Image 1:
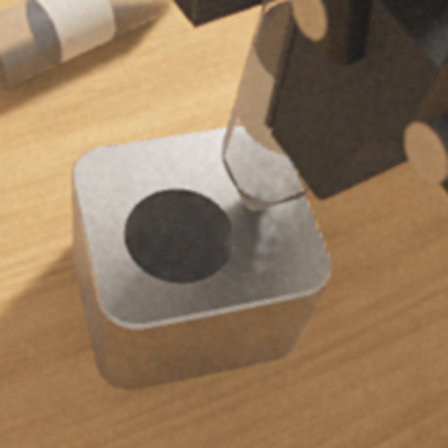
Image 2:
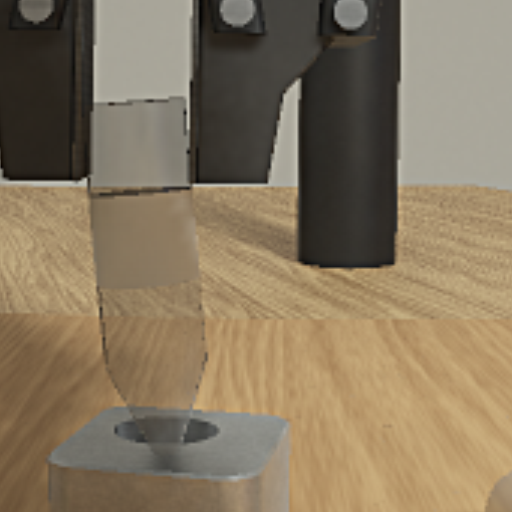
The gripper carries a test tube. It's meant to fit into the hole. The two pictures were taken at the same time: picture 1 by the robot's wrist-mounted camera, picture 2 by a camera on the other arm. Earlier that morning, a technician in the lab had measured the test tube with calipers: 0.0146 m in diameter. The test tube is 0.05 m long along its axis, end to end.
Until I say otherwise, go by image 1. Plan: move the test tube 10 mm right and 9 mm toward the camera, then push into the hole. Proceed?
Not yet. That move goes the wrong way. Tilt the test tube's top 2.8 degrees left and 4.8 degrees away from the camera, pivoting on its bottom. Shift the test tube 10 mm left and 9 mm toward the camera. Then guide it straight in.
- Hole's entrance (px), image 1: [179, 234]
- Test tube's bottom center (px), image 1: [254, 199]
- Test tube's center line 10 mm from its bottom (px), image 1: [268, 166]
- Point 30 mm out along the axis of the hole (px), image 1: [201, 103]
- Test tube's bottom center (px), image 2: [166, 452]
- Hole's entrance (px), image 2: [166, 430]
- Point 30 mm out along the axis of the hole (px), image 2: [165, 237]
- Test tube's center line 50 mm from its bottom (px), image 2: [133, 102]
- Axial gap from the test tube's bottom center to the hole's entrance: 0 mm
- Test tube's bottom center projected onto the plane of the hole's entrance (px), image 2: [166, 454]
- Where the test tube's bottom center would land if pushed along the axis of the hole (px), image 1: [254, 201]
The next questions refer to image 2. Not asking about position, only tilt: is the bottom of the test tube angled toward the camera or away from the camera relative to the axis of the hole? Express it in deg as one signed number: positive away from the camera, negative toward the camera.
-1.1
